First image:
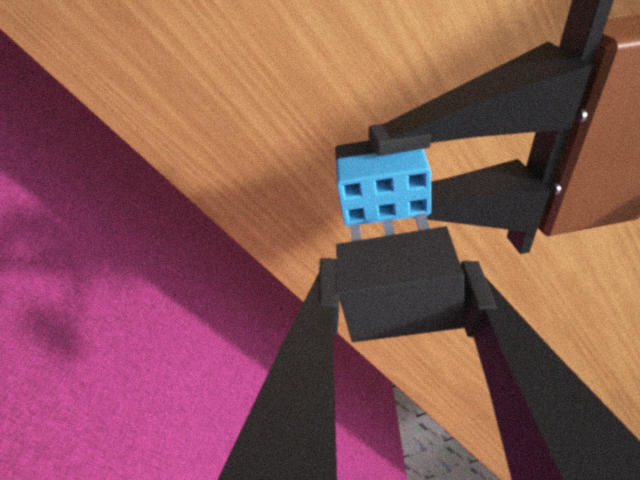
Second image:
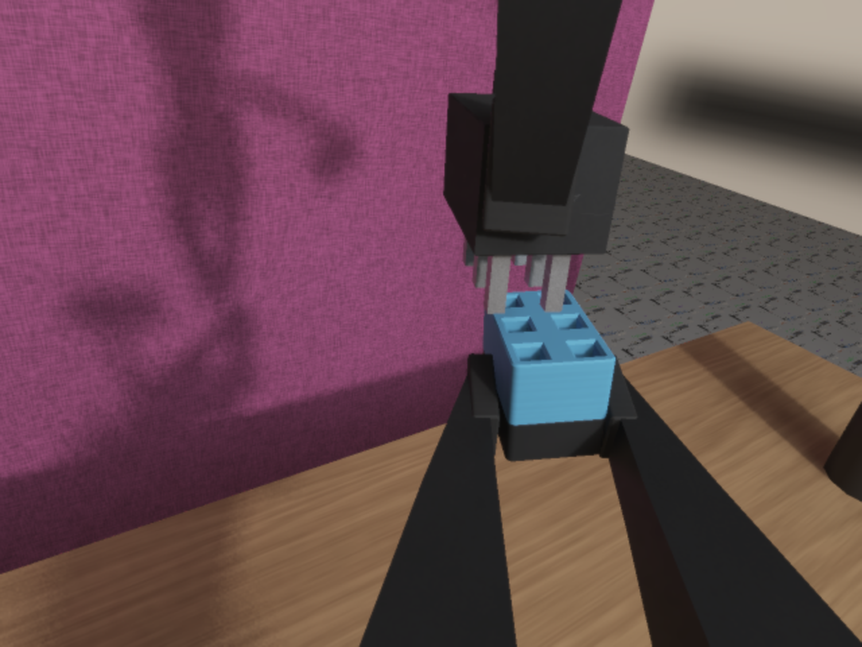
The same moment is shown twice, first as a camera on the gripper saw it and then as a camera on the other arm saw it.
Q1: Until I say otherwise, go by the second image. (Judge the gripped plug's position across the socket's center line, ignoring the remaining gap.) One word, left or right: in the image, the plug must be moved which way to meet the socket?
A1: right
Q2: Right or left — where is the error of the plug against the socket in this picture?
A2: Left
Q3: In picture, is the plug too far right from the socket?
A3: No
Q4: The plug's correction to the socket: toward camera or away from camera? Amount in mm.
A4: Away from camera, 2.2 mm.
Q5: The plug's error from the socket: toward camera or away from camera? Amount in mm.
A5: Toward camera, 2.2 mm.
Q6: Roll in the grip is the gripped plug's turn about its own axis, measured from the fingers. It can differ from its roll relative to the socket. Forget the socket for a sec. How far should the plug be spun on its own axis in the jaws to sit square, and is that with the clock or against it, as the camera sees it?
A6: 13 degrees with the clock
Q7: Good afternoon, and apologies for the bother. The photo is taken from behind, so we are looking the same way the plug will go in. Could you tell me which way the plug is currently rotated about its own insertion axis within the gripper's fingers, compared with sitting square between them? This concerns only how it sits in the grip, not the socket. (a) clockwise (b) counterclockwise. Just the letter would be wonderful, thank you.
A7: b
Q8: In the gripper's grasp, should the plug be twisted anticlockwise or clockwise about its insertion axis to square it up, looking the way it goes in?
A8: Clockwise
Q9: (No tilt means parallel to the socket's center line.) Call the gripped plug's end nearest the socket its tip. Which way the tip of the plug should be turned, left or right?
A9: It should be turned to the right.
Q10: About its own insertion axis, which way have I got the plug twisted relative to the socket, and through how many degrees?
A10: Counterclockwise, through 2 degrees.
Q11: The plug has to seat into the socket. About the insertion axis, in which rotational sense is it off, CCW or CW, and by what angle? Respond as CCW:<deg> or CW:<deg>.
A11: CCW:2
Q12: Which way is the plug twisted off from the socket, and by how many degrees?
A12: Counterclockwise, 2°
